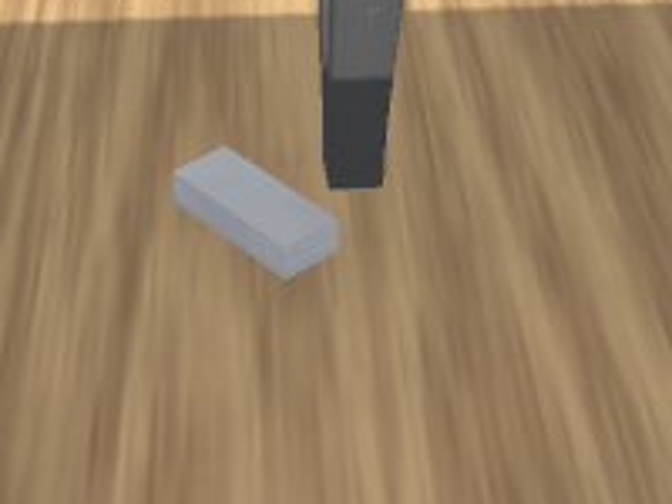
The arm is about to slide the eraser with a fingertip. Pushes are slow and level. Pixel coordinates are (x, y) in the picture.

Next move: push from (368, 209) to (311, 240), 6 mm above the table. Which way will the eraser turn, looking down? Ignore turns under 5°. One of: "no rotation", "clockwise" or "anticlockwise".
clockwise
